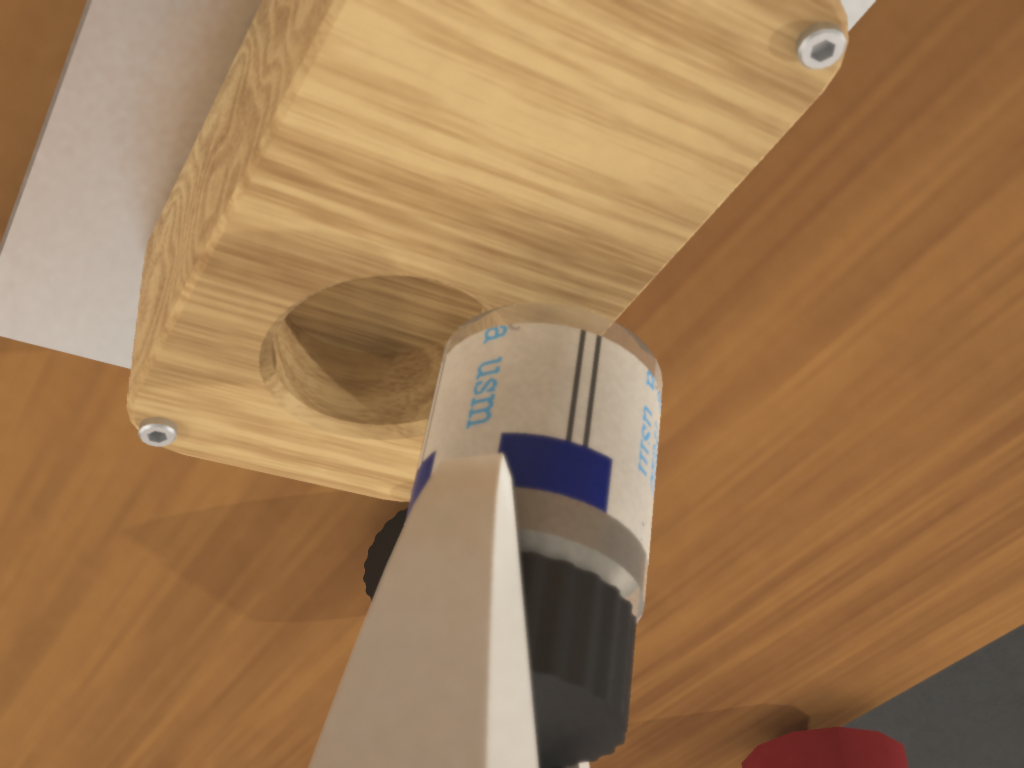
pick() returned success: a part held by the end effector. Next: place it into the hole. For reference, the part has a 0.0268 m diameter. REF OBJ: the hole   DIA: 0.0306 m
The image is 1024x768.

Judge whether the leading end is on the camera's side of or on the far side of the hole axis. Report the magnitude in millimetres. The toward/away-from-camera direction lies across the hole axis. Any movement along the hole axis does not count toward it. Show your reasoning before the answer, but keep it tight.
Leading end at [553, 364], hole at [389, 364]
Gap along the axis ≈ 9.8 mm
Pushed straight in, it lands at [543, 305]
Its miss has a component of 42.6 px towards the camera
Scale that way ≈ 5.06 px/mm
Offset = 42.6 / 5.06 = 8.4 mm
Answer: Camera's side, 8.4 mm

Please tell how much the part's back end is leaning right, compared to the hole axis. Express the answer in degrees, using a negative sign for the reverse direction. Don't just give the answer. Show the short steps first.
Leading end at [553, 364]
20 mm back along its center line: [532, 502]
If it were straight, that would be at [575, 501]
The difference has a component of 42.9 px left
At about 8.92 px/mm, that's 42.9 / 8.92 = 4.8 mm
Its back end leans asin(4.8 / 20) = 14° that way, so its leading end points right
Answer: -14

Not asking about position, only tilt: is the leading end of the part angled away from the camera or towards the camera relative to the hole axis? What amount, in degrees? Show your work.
If it were straight, the part would be seen about 51° from end-on
It's seen about 51° from end-on
Its back end leans 51 - 51 = 0°
Answer: 0°

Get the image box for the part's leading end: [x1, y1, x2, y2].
[461, 301, 645, 420]

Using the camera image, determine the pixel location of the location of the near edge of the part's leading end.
[552, 302]

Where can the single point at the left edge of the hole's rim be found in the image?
[273, 376]

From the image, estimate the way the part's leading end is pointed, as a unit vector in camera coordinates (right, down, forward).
[0.14, -0.78, 0.61]

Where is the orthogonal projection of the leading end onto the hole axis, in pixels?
[392, 423]
